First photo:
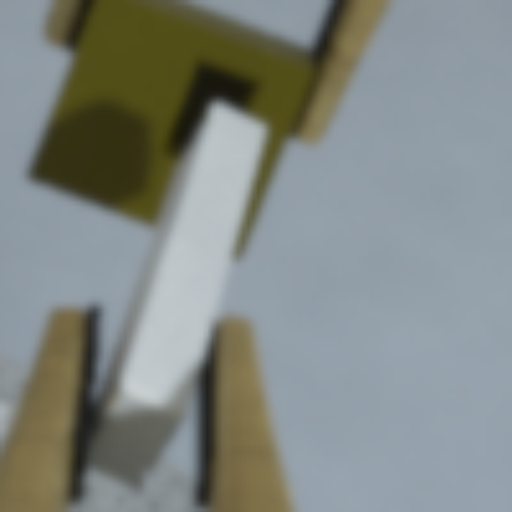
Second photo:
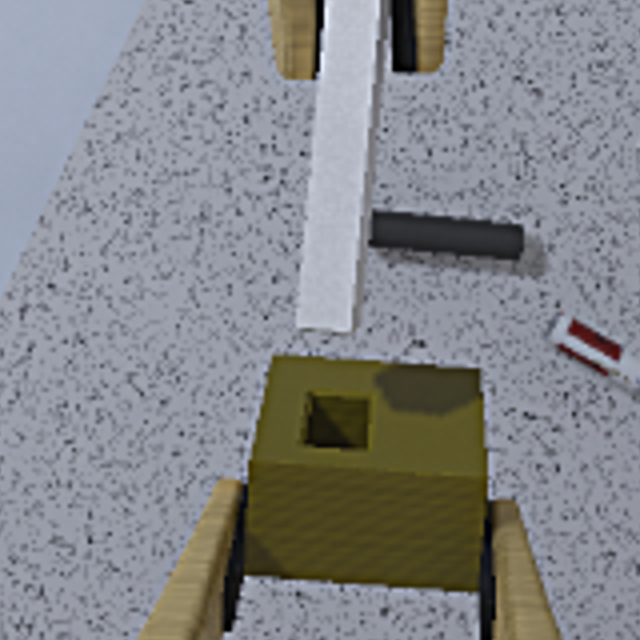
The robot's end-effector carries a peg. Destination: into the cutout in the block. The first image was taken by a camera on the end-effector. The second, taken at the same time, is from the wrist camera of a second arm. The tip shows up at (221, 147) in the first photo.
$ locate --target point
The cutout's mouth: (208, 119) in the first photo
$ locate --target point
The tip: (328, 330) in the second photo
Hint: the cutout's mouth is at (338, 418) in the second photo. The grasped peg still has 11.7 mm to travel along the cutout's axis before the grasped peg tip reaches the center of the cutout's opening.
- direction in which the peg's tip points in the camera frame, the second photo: [-0.09, 0.99, -0.08]
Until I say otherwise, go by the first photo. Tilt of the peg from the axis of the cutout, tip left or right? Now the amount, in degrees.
10° right
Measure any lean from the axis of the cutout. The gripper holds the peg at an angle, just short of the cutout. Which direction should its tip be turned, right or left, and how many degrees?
Left, 10 degrees
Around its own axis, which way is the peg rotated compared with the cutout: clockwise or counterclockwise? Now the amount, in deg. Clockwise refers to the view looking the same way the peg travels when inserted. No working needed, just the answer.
6° clockwise
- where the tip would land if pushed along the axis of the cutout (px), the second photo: (323, 416)
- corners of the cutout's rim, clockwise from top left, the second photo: (312, 390), (371, 394), (367, 447), (304, 443)
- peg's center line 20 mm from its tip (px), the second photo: (344, 161)
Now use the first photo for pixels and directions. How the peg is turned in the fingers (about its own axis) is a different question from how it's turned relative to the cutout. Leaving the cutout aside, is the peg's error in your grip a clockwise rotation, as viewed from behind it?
Yes
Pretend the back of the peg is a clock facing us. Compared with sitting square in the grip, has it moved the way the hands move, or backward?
It has moved the way the hands move, 21°.
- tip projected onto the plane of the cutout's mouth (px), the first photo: (222, 126)
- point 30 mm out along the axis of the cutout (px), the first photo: (203, 177)
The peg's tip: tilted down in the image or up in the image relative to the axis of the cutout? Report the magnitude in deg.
22° up
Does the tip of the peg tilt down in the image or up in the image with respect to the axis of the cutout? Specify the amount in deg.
22° up
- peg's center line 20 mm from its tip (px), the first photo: (186, 258)
